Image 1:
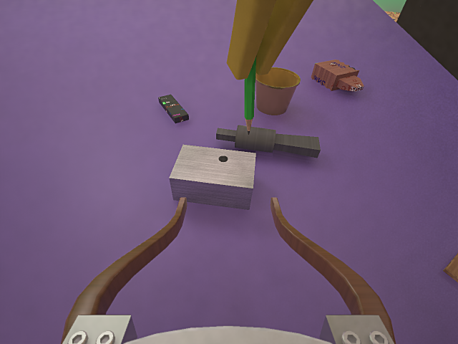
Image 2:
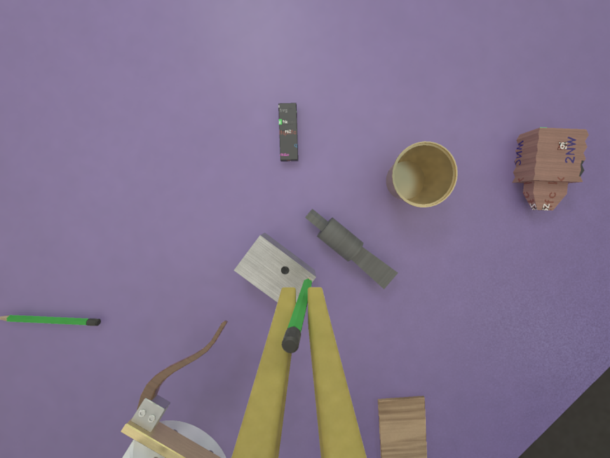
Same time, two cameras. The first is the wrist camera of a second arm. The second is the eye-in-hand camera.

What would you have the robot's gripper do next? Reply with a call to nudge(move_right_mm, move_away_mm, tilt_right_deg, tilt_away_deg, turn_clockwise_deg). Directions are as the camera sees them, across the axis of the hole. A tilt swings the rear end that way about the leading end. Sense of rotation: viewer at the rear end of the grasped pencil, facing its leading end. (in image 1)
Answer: nudge(-18.8, -11.1, 5, 3, 0)
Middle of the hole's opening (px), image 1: [223, 158]
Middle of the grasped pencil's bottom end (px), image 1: [248, 134]
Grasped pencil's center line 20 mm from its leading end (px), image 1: [249, 113]
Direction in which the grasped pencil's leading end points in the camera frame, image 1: [0.04, 0.67, 0.74]
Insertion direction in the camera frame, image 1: [-0.04, 0.70, 0.71]
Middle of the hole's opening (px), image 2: [285, 270]
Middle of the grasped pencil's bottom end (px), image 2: [309, 277]
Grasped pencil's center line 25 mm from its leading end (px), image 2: [306, 286]
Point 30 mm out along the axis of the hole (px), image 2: [282, 279]
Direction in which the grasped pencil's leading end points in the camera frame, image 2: [0.09, -0.07, 0.99]
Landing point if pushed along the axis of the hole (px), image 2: [309, 271]
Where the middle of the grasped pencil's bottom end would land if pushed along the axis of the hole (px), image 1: [246, 151]
